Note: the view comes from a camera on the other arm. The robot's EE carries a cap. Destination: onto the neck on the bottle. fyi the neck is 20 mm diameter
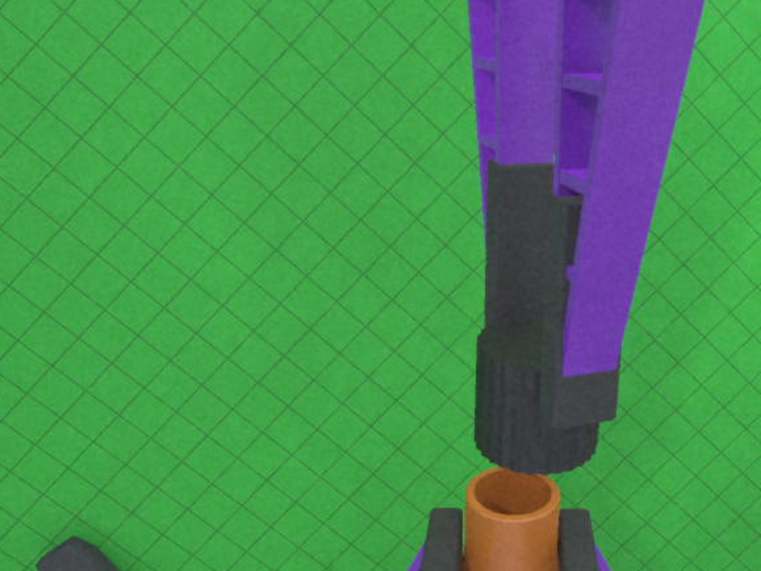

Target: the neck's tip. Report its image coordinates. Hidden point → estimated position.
(512,491)
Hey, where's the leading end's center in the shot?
(535,439)
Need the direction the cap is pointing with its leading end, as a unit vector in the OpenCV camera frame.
[-0.04, 0.95, 0.32]
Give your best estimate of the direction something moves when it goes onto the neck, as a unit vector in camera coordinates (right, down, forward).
[-0.03, 0.95, 0.30]
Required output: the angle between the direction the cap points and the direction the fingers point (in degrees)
2°
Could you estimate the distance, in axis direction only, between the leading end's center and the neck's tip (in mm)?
10 mm
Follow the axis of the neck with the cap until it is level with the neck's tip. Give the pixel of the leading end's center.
(533,482)
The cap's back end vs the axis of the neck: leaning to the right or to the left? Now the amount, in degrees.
Right, 1°
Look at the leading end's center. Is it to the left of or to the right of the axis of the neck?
Right
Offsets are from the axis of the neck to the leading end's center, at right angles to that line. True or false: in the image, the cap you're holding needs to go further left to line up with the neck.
True
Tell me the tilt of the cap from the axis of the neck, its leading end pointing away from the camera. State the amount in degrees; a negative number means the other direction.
1
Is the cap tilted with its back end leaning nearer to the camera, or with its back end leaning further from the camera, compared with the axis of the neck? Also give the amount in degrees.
Nearer, 1°
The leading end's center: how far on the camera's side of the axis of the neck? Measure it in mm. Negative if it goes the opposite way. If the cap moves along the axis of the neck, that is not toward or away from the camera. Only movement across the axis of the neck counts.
-4
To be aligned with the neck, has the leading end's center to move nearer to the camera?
Yes
